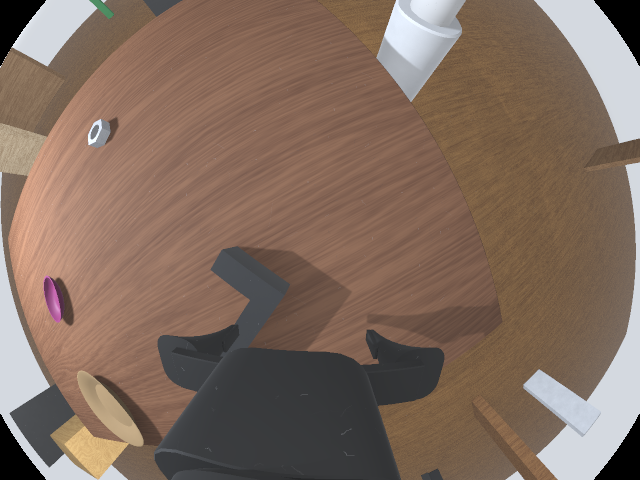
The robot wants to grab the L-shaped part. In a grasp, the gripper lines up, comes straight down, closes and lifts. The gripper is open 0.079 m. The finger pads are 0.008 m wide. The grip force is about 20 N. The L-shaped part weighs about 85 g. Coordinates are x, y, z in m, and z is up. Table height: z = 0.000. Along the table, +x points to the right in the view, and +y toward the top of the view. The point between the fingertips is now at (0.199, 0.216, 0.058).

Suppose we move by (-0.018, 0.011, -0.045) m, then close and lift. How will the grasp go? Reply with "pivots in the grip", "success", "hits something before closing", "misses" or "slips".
success

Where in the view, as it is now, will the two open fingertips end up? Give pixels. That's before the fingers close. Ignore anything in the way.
(235, 292) and (333, 297)

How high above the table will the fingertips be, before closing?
0.013 m
